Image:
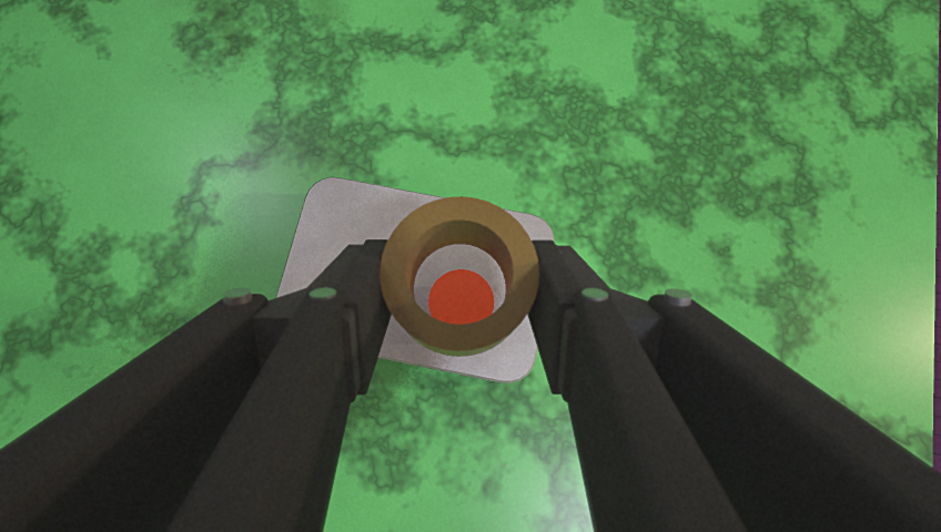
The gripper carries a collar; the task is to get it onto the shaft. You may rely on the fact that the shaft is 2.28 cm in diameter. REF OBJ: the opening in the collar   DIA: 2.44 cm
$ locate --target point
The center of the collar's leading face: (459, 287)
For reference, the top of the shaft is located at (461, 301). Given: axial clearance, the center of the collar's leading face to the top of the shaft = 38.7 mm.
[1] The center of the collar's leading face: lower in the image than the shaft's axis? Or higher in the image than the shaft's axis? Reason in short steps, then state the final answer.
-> Leading end at (459, 287), shaft at (461, 301)
Gap along the axis ≈ 38.7 mm
Pushed straight on, it lands at (460, 308)
Its miss has a component of 7.5 px down in the image
Scale that way ≈ 2.87 px/mm
Offset = 7.5 / 2.87 = 2.6 mm
Answer: lower
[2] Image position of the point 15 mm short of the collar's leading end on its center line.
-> (459, 275)
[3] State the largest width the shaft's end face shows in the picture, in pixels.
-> 66 px
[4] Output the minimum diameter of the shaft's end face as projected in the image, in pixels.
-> 64 px
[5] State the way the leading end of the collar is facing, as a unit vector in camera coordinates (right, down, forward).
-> [-0.02, 0.25, 0.97]
